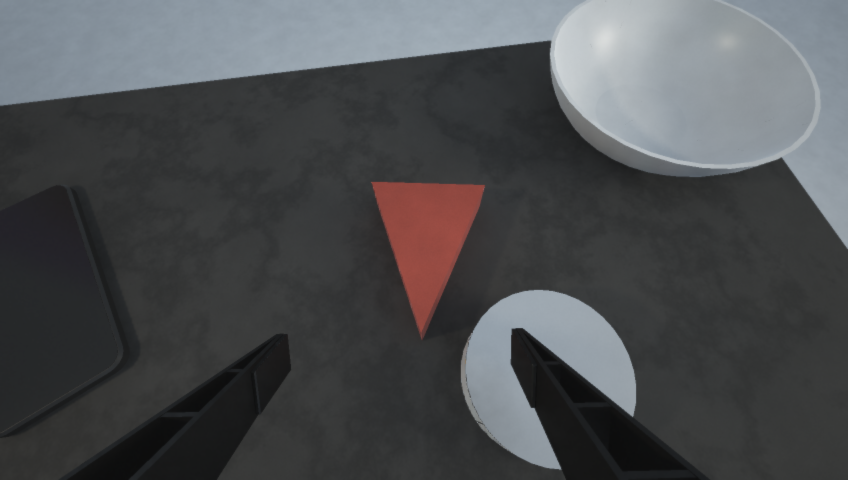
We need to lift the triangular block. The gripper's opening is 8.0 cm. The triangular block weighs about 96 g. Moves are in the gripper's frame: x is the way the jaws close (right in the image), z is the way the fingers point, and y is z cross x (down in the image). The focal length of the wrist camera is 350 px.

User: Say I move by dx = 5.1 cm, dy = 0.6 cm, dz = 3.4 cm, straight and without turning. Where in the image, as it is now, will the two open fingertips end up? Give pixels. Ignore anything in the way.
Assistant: (428, 325) and (602, 320)

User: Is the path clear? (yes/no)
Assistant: yes
